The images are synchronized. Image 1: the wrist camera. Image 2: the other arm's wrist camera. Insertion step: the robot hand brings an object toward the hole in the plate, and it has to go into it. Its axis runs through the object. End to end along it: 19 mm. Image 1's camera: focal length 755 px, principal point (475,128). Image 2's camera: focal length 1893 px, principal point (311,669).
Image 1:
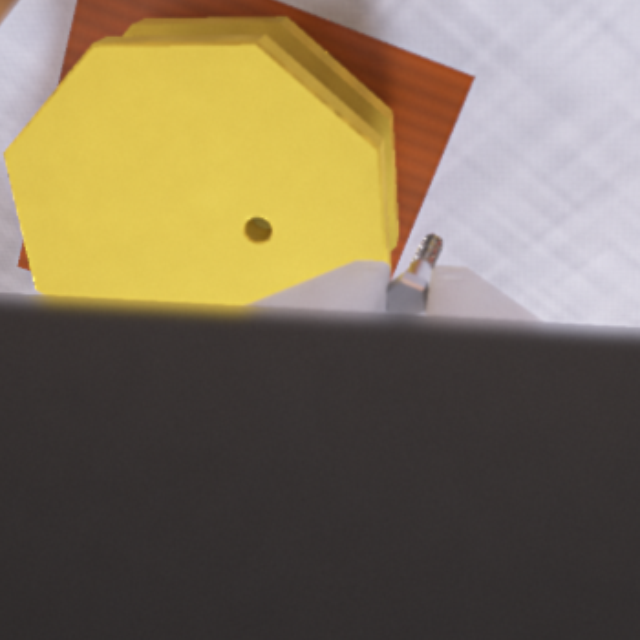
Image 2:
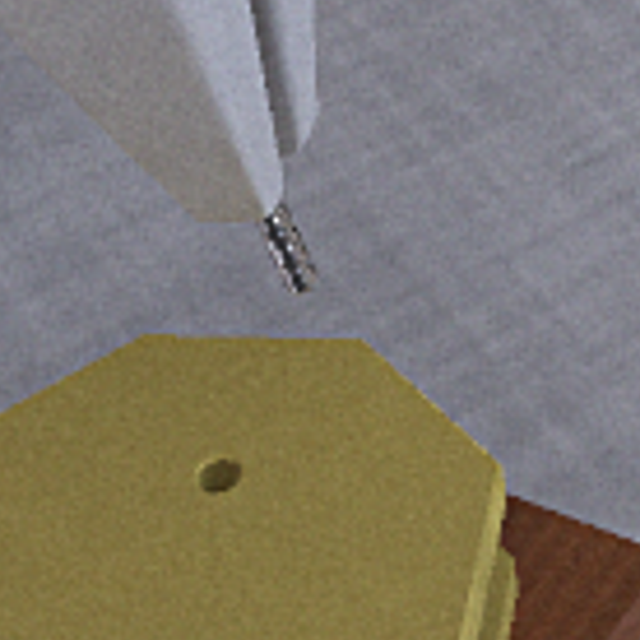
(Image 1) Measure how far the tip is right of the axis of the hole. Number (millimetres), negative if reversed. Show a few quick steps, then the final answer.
Tip at (432,243), hole at (257,230)
Gap along the axis ≈ 0.4 mm
Pushed straight in, it lands at (433,242)
Its miss has a component of 169.7 px right
Scale that way ≈ 7.6 px/mm
Offset = 169.7 / 7.6 = 22.3 mm
So: 22.3
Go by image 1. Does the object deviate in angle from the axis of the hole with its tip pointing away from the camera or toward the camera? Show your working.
If it were straight, the object would be seen about 28° from end-on
It's seen about 22° from end-on
Its rear end leans 28 - 22 = 6° toward the camera, so its tip points away from the camera
So: away
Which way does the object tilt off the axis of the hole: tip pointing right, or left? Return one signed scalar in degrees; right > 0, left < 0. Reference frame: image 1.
9
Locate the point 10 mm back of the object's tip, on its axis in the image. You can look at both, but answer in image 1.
(419,272)
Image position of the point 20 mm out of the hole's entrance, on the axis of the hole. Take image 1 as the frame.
(207,316)
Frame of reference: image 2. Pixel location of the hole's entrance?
(218,474)
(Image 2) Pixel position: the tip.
(303,282)
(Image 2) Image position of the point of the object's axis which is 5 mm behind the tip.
(284,241)
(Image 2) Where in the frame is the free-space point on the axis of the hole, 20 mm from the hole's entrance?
(164,284)
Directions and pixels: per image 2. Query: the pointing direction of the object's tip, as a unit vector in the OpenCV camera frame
[0.32, 0.53, 0.78]
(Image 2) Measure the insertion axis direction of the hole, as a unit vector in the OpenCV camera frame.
[0.16, 0.62, 0.77]
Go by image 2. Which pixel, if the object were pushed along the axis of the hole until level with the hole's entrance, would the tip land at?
(303,285)
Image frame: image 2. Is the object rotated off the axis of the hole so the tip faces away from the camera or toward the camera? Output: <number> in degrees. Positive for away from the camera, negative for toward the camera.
2
